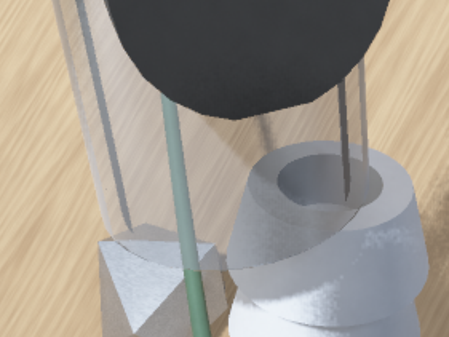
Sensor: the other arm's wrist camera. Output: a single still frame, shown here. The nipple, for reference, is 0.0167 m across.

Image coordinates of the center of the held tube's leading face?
(236,186)

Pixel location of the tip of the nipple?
(330,180)

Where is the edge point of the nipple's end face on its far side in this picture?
(326,140)

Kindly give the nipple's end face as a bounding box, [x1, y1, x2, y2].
[247, 140, 413, 231]

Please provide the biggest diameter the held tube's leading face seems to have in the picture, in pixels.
269

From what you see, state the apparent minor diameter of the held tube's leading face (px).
145

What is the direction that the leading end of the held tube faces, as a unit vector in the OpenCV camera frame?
[0.09, 0.91, 0.40]

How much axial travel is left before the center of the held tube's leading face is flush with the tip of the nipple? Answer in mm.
1.0 mm

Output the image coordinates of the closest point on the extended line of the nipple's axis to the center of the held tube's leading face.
(330,169)

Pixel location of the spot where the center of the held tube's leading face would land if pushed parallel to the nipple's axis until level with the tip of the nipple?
(236,197)

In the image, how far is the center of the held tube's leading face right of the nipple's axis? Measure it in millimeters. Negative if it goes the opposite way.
-7.2

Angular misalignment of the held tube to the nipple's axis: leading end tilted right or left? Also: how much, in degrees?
6° right

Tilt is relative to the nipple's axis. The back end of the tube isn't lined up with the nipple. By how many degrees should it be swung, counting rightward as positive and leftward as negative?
+6°

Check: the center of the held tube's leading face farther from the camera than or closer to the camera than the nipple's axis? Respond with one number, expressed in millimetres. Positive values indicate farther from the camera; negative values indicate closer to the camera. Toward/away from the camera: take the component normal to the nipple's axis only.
-2.5

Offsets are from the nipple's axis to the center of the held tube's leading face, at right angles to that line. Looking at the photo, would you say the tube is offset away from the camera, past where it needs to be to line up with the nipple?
No

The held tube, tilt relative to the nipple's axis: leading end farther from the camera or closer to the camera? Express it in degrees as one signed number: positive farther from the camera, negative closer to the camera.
0

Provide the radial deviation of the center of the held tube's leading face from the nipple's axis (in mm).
7.6
